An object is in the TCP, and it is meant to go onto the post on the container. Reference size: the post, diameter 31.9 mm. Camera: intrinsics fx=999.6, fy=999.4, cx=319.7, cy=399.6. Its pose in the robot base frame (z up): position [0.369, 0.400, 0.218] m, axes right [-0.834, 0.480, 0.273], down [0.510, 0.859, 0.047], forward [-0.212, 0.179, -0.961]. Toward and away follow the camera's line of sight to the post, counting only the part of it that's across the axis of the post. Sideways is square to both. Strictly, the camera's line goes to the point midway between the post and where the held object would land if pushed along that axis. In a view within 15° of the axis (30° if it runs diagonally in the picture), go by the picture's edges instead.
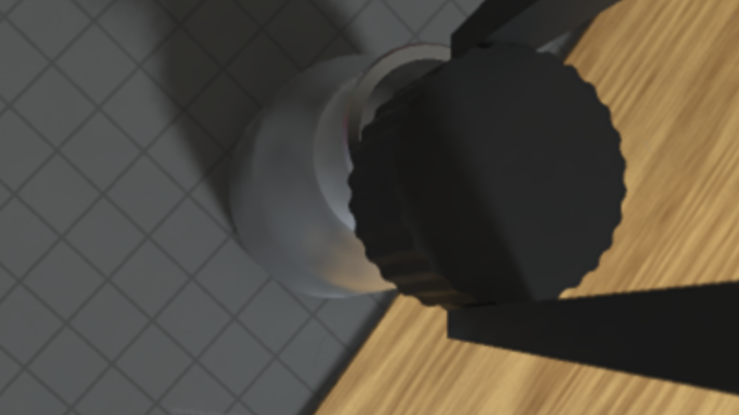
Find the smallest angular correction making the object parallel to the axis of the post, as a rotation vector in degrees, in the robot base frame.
[2, 2, 0]
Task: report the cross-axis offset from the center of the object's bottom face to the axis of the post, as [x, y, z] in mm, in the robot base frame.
[-5.4, -9.4, 0.0]
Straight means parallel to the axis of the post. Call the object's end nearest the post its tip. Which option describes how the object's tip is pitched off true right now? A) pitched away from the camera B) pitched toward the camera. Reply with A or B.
B
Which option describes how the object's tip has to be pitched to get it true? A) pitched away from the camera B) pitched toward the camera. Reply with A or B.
A
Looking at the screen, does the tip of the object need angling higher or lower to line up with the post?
Lower
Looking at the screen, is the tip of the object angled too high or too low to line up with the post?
Too high
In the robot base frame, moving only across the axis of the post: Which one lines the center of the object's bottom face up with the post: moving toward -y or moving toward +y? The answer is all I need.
-y
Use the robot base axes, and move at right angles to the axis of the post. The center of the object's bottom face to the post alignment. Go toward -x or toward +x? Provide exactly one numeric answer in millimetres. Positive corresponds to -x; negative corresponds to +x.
5
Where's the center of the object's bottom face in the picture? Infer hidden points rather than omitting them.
(457, 194)
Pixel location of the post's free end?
(434, 138)
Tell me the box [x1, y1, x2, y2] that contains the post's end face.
[347, 45, 516, 229]
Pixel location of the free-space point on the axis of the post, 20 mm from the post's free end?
(485, 110)
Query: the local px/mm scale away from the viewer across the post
5.5
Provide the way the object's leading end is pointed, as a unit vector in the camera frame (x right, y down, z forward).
[-0.31, -0.06, 0.95]
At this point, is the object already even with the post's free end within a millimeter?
No
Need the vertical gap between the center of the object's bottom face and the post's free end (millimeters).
10
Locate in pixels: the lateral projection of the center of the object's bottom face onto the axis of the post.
(457, 125)
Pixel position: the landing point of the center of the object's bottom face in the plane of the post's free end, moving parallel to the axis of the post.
(433, 203)
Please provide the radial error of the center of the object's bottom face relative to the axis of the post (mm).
11
